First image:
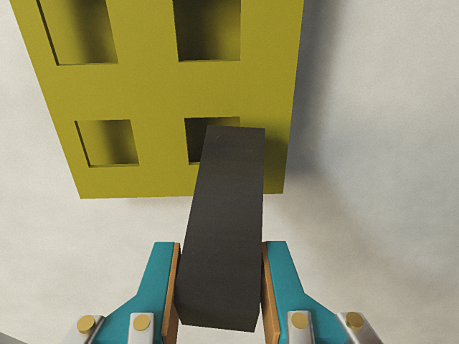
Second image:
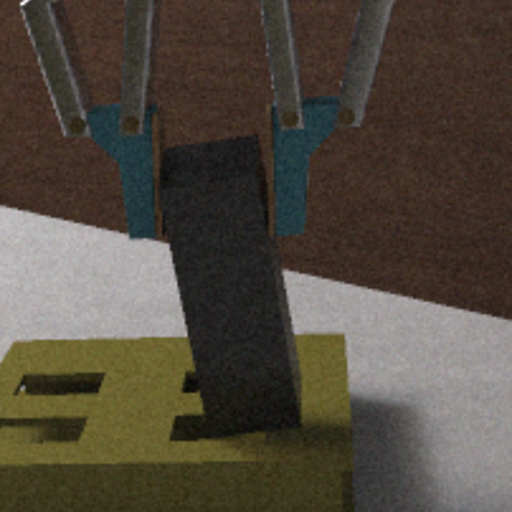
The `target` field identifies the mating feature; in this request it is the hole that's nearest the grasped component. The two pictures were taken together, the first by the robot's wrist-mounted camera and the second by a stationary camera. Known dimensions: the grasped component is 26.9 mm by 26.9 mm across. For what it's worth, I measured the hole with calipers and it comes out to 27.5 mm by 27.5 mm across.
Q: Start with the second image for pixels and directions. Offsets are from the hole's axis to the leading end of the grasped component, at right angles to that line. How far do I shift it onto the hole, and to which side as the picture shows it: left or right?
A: 11.2 mm to the left

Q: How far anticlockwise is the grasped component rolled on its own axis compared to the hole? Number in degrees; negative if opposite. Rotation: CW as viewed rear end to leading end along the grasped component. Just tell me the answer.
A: -1

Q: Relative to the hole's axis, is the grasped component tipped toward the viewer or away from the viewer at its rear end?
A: Toward

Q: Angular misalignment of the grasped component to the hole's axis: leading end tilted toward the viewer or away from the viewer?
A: Away

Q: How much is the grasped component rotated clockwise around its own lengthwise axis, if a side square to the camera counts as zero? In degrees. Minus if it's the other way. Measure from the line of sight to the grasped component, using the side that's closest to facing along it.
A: +7

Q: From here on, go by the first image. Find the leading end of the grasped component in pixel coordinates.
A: (235, 146)

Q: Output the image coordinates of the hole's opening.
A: (213, 141)

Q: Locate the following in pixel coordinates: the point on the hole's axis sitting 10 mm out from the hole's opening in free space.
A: (213, 151)

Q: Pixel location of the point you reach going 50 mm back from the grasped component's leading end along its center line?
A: (225, 236)

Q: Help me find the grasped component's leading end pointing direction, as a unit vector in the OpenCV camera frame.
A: [0.10, -0.77, 0.63]

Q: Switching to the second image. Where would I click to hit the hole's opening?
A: (218, 426)

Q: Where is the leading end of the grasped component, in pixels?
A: (256, 408)

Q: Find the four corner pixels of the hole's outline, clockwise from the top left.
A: (175, 415), (266, 413), (264, 439), (168, 440)

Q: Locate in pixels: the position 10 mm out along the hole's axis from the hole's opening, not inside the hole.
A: (217, 394)

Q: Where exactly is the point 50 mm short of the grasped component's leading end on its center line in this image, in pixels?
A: (227, 259)

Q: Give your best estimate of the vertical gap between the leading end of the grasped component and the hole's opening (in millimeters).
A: 5.5 mm

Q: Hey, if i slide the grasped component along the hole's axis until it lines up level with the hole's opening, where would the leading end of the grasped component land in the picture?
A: (256, 426)

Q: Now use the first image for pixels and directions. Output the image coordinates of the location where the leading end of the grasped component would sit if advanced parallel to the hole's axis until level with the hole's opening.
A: (235, 141)

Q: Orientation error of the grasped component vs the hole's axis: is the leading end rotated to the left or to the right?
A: Right

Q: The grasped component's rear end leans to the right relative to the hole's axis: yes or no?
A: No
